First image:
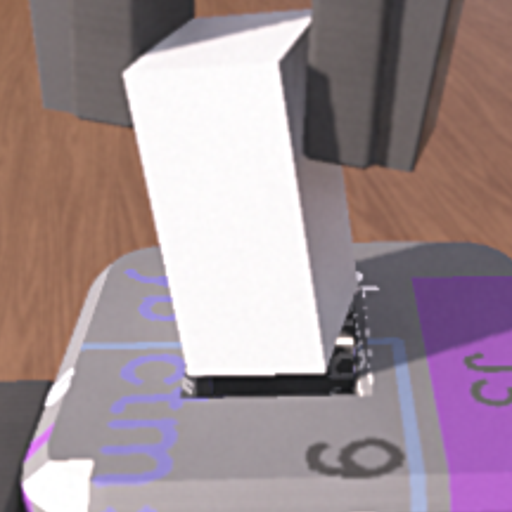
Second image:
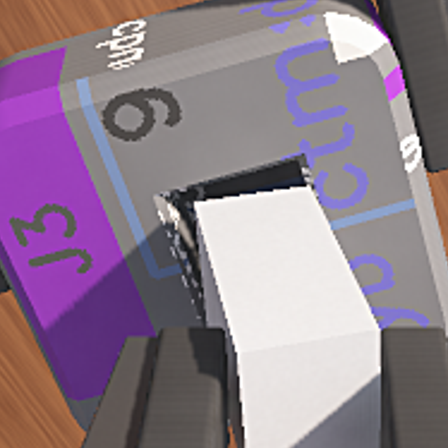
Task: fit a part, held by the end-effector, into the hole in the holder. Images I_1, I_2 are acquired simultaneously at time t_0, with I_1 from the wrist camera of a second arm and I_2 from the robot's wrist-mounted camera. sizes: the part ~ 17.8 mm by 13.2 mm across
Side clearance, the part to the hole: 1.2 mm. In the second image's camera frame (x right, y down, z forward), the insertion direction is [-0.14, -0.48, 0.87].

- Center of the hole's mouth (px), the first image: [278, 337]
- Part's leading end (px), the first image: [278, 326]
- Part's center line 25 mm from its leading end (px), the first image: [237, 87]
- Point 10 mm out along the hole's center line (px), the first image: [276, 247]
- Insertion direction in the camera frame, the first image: [-0.01, 0.91, 0.42]
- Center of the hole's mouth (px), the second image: [256, 254]
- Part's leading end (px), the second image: [258, 261]
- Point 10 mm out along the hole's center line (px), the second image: [261, 303]
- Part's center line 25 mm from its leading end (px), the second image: [303, 390]
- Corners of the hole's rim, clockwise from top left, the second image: [163, 200], [298, 162], [342, 305], [217, 340]
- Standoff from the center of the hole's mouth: 1.1 mm
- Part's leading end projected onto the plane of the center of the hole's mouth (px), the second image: [257, 256]
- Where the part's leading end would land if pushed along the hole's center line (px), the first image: [278, 336]
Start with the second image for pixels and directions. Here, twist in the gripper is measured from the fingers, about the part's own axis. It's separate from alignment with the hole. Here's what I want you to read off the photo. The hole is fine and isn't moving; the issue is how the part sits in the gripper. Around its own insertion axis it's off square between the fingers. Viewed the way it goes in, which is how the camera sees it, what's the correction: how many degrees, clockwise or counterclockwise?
3 degrees clockwise
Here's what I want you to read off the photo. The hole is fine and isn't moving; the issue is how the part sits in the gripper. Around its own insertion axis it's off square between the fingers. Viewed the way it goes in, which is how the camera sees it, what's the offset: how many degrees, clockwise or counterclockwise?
3 degrees counterclockwise
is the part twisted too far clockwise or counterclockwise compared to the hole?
clockwise
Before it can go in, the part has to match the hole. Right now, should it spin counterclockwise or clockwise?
counterclockwise
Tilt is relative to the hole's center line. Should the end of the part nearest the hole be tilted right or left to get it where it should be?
right
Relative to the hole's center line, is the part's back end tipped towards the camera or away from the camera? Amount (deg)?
Towards, 1°
